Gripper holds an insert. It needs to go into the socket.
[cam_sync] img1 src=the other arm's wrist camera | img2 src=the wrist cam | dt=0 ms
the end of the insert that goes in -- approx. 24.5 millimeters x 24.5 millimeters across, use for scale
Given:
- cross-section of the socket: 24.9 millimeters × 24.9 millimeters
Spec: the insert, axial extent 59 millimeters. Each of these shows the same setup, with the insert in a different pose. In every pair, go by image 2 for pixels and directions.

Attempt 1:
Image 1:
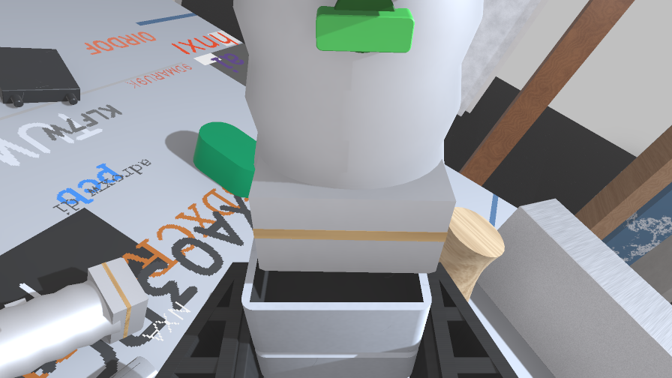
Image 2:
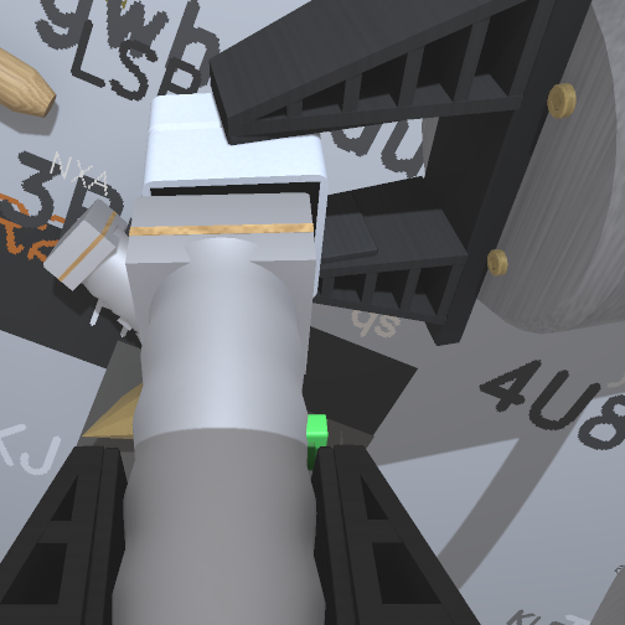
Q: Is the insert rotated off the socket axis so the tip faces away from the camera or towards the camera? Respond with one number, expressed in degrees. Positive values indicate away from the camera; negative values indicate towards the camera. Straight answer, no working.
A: 1

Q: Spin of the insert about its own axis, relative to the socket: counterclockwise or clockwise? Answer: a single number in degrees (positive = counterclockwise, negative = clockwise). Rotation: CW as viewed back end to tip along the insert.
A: 0

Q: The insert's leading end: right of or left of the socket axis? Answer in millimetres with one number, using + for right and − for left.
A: -2

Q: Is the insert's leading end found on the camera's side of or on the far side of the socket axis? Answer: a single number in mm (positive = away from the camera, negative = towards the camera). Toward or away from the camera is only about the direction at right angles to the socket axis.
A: -2

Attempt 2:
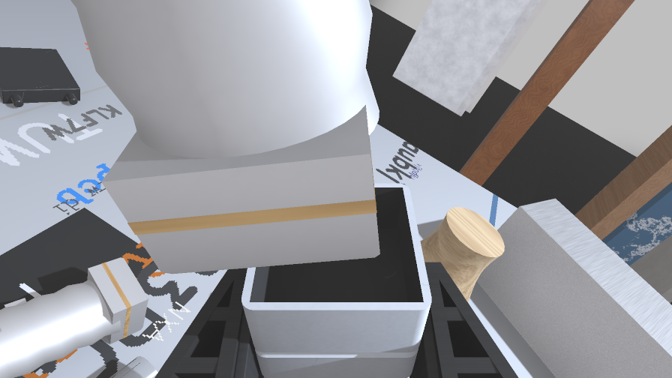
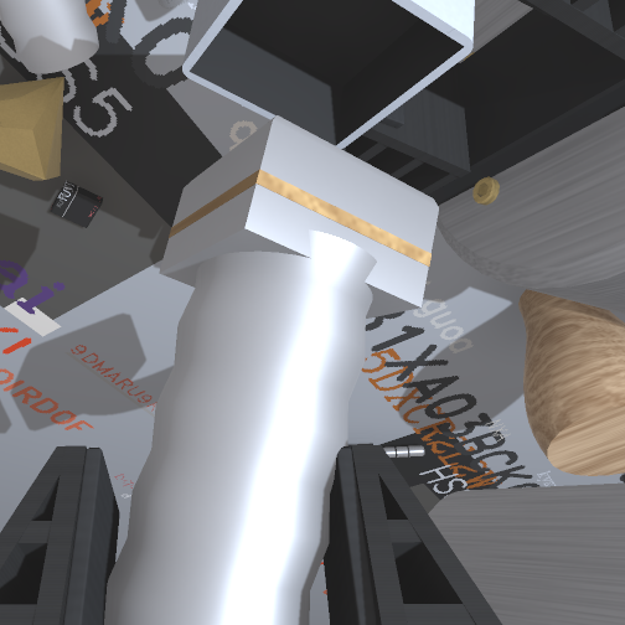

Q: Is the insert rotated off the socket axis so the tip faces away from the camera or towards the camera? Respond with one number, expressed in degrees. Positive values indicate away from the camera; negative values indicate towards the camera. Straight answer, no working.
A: -6

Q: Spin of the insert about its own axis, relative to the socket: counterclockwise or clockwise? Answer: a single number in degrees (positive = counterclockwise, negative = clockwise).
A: 0

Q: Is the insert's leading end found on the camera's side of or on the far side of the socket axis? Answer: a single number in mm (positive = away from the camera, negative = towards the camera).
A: 9

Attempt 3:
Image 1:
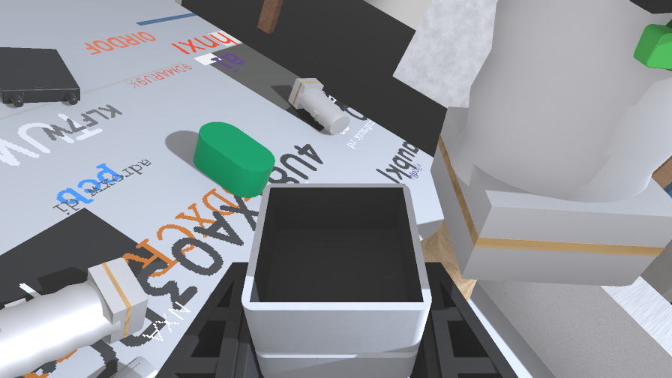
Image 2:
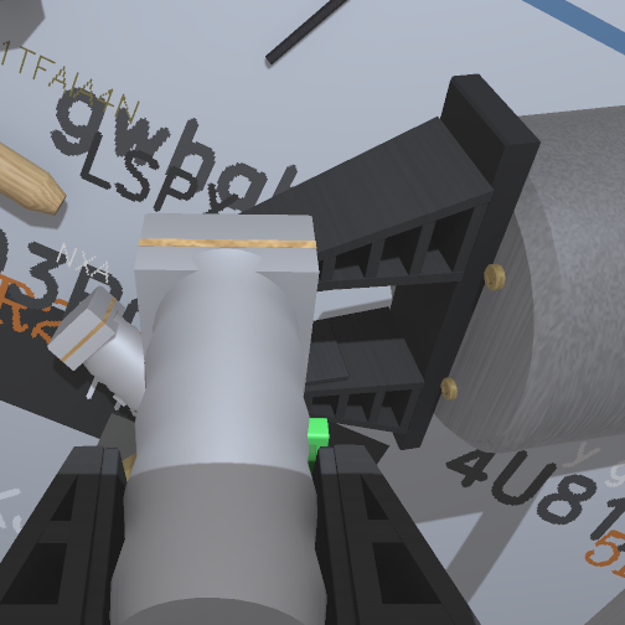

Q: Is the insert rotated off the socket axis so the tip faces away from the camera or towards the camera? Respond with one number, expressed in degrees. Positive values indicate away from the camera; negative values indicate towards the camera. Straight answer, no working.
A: 4

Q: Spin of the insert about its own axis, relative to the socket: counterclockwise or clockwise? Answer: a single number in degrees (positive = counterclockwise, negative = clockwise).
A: 0

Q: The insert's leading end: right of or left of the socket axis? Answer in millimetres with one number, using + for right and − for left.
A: 0

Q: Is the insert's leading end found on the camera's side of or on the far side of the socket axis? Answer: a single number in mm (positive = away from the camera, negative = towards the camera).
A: -29

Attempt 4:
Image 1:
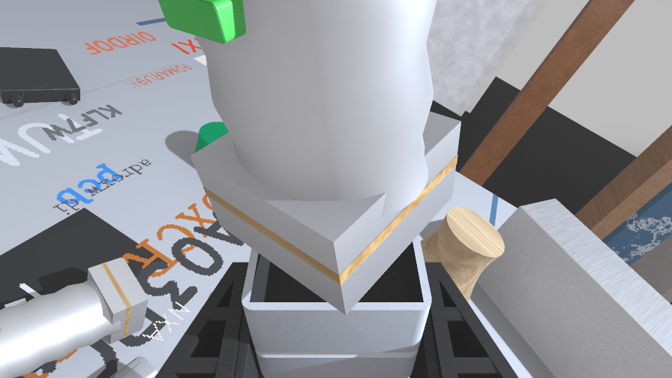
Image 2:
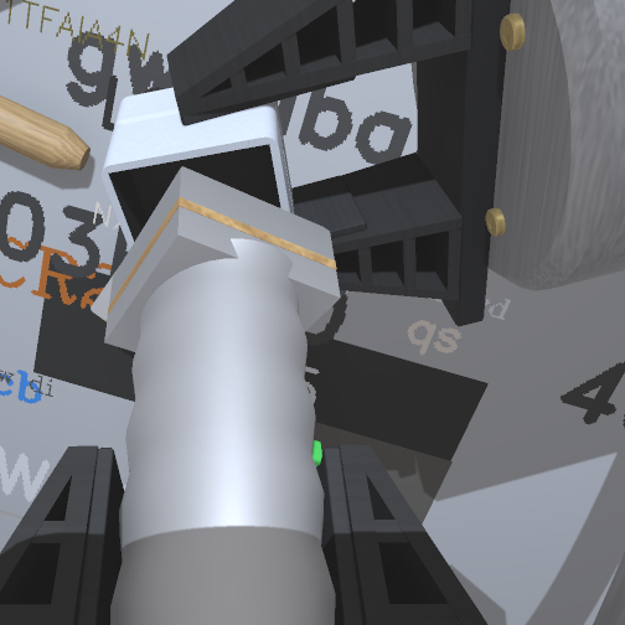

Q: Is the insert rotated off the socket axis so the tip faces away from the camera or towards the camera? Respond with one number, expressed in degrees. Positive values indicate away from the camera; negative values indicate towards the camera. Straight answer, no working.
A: -6

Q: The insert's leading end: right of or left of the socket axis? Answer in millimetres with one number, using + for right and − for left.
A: 2

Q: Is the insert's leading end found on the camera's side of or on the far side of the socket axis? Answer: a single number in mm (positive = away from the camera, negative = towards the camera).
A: -1

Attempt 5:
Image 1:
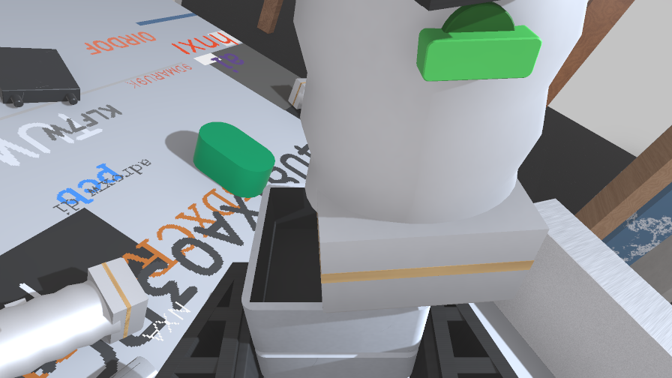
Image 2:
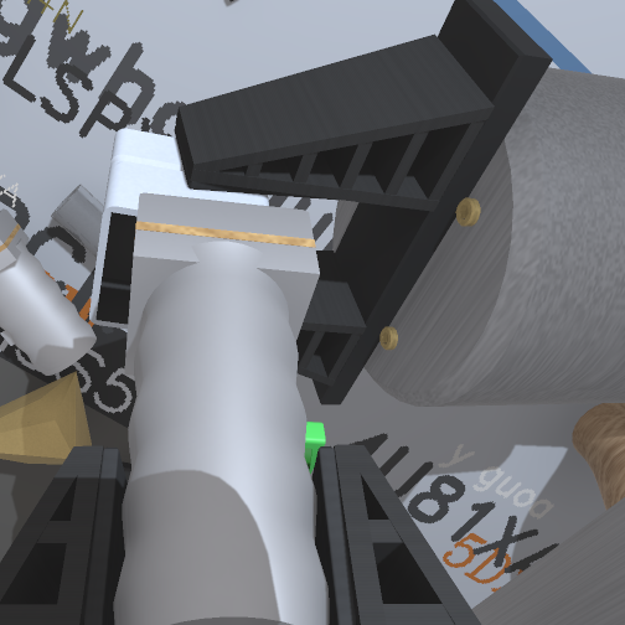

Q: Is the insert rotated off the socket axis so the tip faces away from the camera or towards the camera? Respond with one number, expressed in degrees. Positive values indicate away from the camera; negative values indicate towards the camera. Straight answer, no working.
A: 0

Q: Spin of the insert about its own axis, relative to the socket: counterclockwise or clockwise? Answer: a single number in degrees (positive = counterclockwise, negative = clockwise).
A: 5

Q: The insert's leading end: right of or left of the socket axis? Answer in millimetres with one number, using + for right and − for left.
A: 6

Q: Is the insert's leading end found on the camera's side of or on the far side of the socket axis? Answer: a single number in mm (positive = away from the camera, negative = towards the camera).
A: -9

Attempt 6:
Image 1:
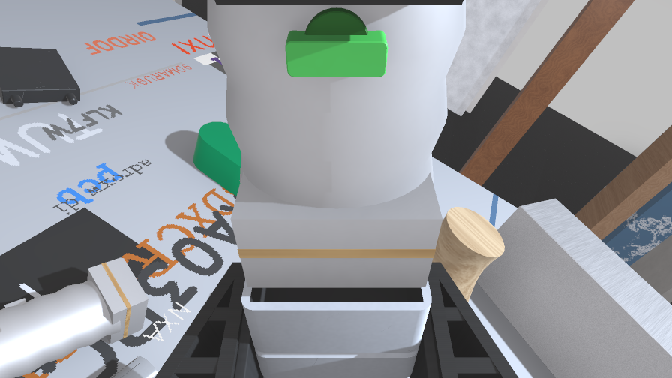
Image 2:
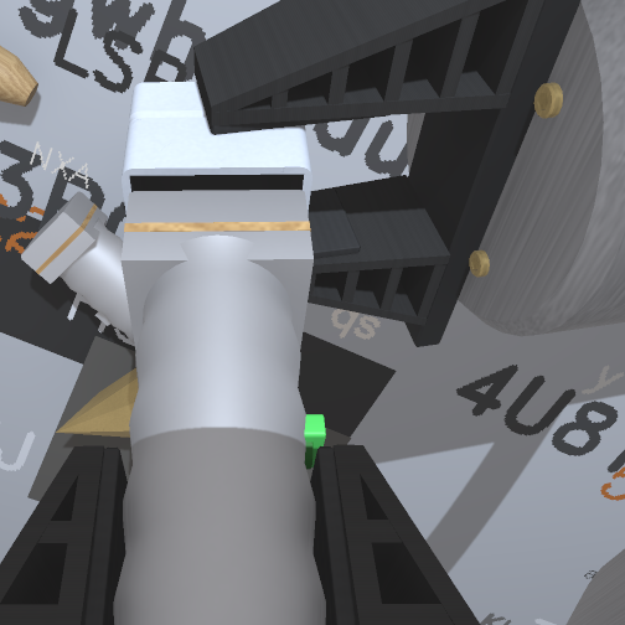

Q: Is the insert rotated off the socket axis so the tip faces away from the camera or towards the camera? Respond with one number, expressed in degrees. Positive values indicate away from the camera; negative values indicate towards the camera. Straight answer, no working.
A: 0

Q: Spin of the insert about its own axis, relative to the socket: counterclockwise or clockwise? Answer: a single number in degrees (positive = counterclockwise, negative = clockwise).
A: 0

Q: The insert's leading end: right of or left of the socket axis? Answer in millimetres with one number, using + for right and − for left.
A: 0

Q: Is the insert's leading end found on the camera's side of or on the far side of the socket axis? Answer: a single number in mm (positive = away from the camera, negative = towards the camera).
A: 0
